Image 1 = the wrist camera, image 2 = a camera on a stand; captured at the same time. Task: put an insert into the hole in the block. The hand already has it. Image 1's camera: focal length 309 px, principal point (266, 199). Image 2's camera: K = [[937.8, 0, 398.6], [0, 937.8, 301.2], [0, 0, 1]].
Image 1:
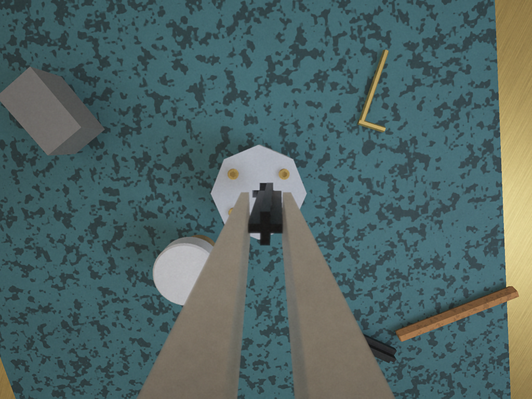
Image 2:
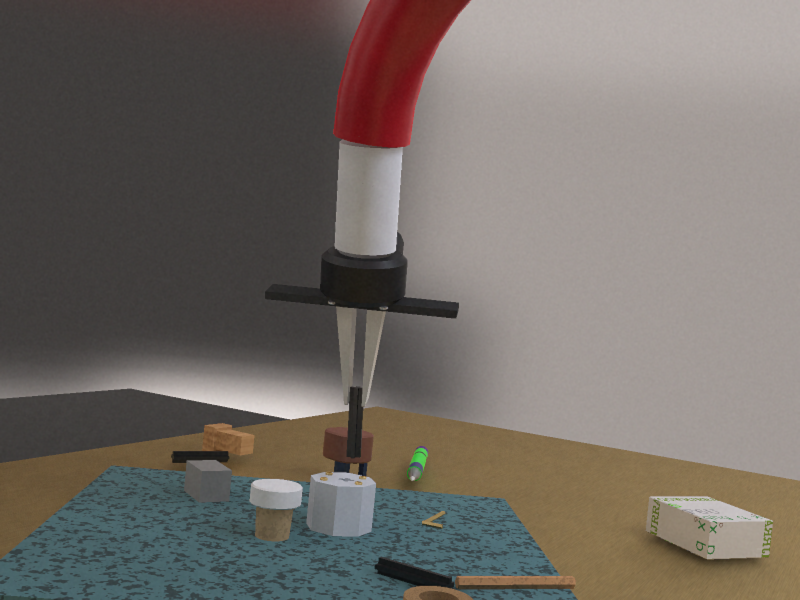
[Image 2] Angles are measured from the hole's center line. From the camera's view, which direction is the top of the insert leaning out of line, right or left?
Left
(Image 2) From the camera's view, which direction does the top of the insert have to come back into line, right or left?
Right
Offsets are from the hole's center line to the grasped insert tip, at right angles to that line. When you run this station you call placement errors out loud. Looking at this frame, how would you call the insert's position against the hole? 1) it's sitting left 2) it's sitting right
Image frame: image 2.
2
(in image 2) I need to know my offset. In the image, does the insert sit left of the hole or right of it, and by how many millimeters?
Right of it, 3 mm
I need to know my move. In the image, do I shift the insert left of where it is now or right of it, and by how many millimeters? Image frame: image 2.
Left of it, 3 mm
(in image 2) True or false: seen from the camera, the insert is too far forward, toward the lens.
False
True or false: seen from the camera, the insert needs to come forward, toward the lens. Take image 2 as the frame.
True
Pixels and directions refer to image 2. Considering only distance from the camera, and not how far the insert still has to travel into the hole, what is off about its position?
It is too far from the camera
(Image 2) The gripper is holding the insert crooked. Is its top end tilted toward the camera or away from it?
toward
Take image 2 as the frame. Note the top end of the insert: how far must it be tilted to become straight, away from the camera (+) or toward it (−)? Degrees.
2°
